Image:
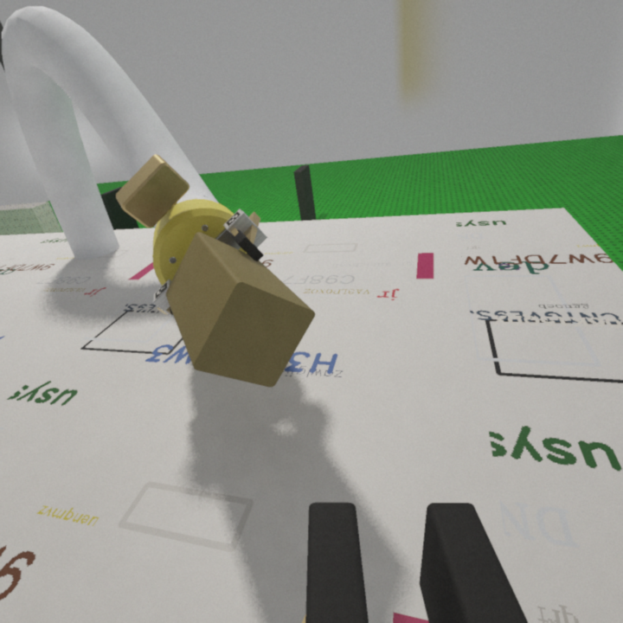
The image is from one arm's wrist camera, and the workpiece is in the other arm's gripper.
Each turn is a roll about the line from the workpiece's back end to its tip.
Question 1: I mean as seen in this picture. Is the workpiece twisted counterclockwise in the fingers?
yes
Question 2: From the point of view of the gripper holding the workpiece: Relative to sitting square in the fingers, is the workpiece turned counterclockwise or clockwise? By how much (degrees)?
clockwise, 17.5°
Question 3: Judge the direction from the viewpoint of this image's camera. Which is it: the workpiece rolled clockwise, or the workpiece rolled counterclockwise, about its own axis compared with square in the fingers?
counterclockwise
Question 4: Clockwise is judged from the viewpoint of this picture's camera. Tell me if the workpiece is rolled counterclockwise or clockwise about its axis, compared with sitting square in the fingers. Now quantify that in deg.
counterclockwise, 17.5°
